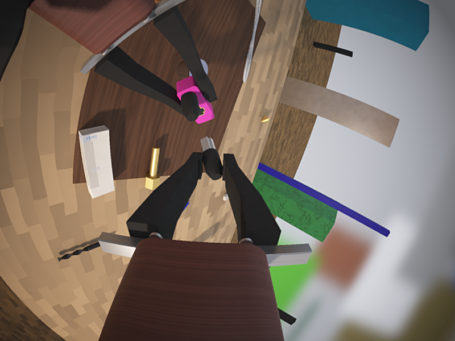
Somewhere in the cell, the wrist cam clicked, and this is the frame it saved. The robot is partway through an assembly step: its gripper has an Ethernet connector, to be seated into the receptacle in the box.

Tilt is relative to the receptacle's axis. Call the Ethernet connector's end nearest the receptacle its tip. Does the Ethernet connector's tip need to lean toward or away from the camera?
It needs to lean toward the camera.
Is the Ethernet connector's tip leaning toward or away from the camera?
It's leaning away from the camera.
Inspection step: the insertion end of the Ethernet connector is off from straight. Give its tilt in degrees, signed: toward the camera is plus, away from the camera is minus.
-7°
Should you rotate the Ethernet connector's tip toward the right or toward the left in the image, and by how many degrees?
Toward the right, 3°
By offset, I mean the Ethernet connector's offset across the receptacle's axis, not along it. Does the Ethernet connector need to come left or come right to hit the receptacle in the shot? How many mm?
Left, 2.3 mm
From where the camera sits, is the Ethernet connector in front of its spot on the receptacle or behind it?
behind
